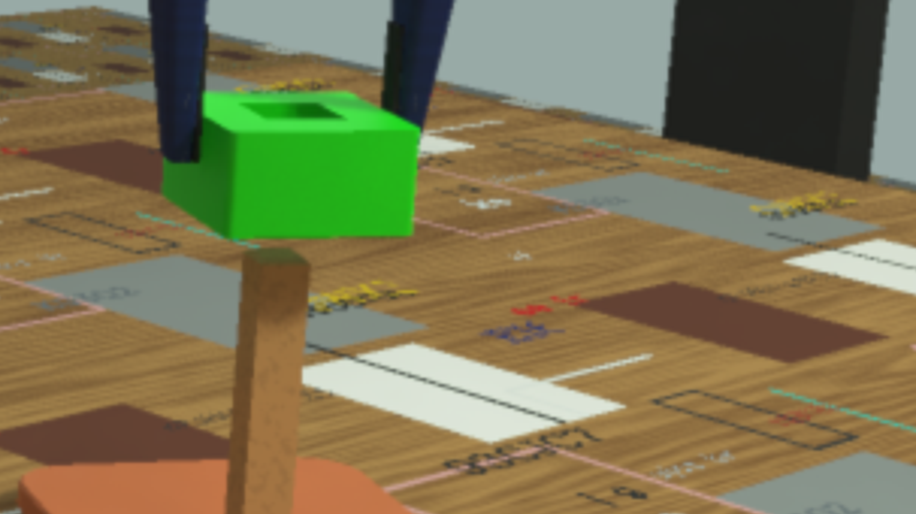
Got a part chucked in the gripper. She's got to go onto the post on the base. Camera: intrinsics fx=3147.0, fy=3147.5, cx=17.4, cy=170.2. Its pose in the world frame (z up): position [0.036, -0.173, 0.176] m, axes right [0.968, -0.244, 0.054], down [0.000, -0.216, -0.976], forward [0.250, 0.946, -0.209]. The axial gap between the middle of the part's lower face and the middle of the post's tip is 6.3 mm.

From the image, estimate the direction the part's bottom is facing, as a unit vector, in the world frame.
[0.00, 0.00, -1.00]
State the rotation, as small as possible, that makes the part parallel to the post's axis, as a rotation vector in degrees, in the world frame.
[0, 0, 0]
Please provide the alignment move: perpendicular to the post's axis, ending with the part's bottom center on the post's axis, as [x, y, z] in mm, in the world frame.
[-0.8, 0.0, 0.0]
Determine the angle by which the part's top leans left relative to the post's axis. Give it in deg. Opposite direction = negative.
0
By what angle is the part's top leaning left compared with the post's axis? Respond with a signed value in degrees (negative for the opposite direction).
0
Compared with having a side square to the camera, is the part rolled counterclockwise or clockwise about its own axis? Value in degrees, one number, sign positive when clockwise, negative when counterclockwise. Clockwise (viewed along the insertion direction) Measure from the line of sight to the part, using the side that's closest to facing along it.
-22
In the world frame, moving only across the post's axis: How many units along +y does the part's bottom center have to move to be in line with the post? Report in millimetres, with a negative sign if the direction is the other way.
0
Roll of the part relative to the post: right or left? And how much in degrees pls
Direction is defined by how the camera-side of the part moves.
0°
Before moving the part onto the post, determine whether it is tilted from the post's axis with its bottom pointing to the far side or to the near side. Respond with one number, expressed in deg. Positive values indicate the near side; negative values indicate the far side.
0
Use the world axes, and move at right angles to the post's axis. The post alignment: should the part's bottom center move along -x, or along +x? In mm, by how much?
-x, 1 mm
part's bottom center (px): (284,215)
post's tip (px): (277,253)
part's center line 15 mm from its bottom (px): (290,124)
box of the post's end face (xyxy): [249, 248, 305, 259]
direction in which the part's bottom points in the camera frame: [-0.05, 0.98, 0.21]
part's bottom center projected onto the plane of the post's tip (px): (281,253)
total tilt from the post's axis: 0°
